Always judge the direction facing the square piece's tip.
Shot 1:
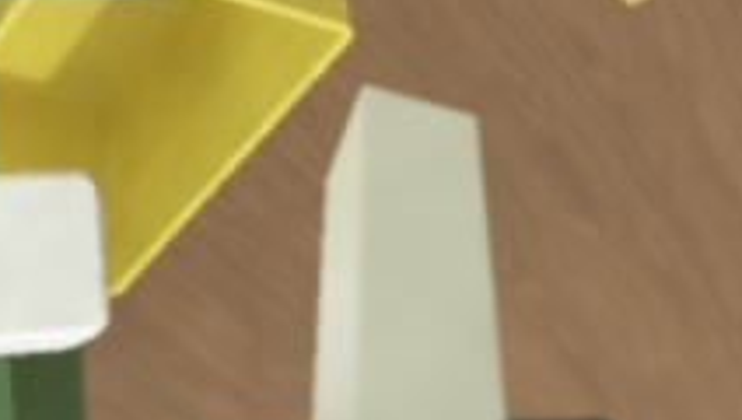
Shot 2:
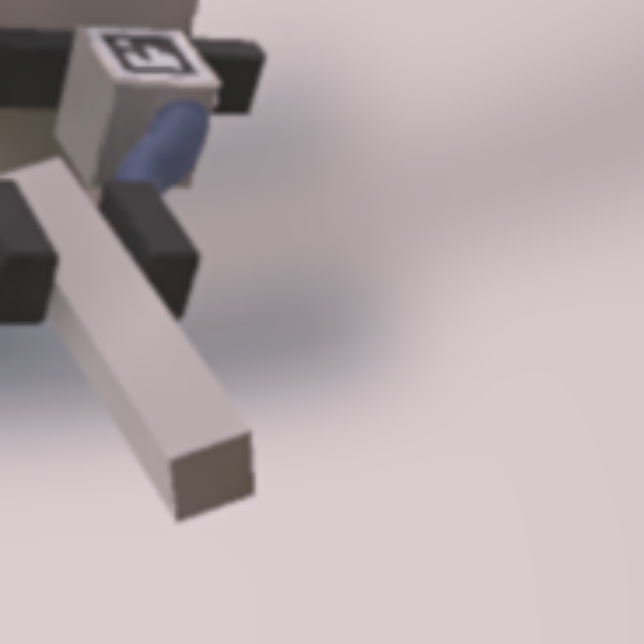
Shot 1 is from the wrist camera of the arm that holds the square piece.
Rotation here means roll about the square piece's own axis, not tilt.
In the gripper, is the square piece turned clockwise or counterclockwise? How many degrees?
counterclockwise, 20°
